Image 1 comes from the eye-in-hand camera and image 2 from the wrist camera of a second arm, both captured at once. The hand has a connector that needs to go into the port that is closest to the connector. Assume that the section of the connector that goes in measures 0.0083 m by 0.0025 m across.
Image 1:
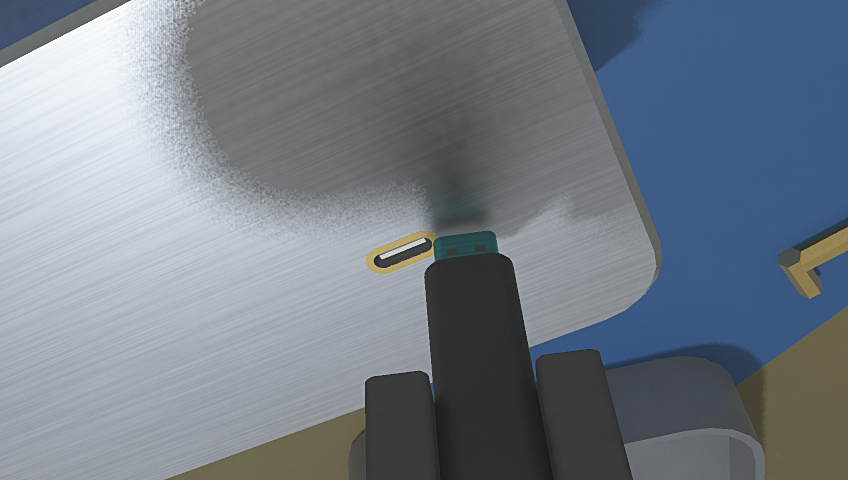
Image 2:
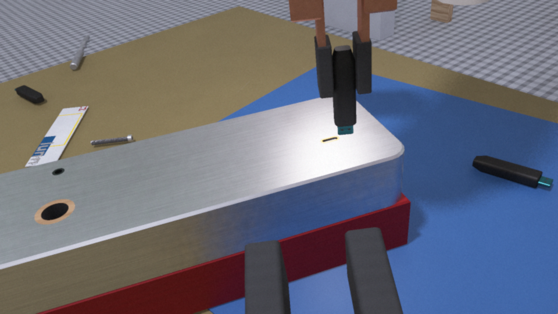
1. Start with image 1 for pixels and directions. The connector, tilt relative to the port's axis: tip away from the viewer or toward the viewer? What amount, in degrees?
2 deg toward
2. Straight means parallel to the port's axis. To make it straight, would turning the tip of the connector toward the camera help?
No
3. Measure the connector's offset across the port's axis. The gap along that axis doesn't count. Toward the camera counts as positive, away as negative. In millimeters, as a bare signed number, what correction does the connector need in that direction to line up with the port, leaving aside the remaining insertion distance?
-2
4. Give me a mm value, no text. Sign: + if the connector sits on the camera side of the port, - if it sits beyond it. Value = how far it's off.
2
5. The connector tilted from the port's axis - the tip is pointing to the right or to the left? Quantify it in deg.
1 deg right
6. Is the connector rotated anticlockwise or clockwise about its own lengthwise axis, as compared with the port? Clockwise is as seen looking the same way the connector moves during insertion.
Clockwise
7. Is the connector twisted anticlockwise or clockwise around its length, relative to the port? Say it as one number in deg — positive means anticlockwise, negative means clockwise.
-18
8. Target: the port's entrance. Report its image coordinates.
[402, 252]
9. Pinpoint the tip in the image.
[464, 239]
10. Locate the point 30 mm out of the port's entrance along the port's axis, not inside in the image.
[419, 440]
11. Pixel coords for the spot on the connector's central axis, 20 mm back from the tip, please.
[480, 359]
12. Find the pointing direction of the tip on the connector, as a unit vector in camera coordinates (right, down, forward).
[-0.06, -0.68, 0.73]
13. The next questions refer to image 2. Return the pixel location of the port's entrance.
[329, 139]
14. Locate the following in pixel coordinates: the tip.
[345, 133]
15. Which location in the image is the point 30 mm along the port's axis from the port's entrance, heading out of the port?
[328, 86]
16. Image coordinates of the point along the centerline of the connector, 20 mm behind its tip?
[344, 99]
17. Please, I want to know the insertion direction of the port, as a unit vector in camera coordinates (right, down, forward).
[0.09, 0.82, 0.57]
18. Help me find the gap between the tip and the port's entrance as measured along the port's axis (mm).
1
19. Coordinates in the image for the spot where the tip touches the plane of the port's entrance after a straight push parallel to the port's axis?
[345, 136]
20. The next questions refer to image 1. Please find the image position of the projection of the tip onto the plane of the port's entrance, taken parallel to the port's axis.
[463, 231]
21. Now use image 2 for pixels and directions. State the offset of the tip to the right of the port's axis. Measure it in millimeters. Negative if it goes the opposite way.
8
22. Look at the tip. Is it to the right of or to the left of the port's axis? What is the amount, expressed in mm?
8 mm right
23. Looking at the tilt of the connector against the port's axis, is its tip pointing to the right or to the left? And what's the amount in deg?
1 deg right
